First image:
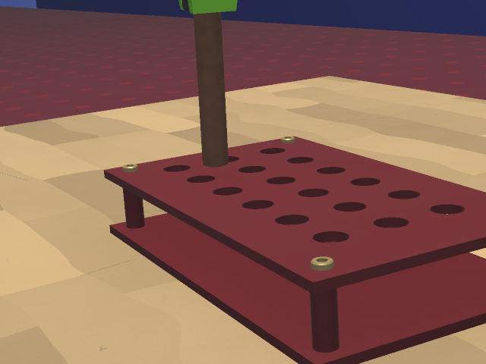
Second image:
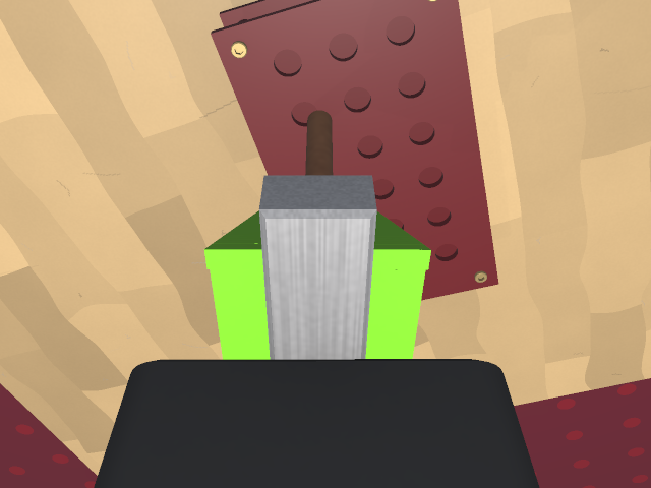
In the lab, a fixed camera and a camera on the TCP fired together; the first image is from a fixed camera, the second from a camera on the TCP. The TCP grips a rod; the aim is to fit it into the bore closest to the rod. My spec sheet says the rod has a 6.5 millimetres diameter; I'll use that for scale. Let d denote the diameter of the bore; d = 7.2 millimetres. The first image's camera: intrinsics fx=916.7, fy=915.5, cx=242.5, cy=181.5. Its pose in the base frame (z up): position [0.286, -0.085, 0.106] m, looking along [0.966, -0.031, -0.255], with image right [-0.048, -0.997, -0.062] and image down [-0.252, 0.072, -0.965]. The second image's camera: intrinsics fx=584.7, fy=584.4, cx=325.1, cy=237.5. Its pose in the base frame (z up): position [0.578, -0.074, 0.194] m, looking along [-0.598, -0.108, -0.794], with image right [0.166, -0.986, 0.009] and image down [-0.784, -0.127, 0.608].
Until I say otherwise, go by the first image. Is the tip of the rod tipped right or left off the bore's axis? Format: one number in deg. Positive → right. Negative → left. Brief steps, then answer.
Tip at (215, 162)
30 mm back along its center line: (208, 45)
If it were straight, that would be at (207, 42)
The difference has a component of 1.6 px right
At about 4.16 px/mm, that's 1.6 / 4.16 = 0.4 mm
Its tail end leans asin(0.4 / 30) = 1° that way, so its tip points left
Final answer: -1
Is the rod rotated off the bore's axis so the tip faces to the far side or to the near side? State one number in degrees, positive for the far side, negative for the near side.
+7
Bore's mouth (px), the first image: (200, 179)
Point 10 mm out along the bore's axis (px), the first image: (198, 140)
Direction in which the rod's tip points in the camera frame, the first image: [0.04, 0.93, 0.37]
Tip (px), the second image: (319, 120)
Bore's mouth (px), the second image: (304, 114)
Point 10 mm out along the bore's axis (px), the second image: (304, 131)
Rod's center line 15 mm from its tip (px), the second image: (319, 154)
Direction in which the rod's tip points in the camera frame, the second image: [0.00, -0.70, 0.71]
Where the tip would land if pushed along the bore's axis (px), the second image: (319, 114)
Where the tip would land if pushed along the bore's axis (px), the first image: (216, 177)
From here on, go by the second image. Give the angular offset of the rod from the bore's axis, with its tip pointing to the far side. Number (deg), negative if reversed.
-7
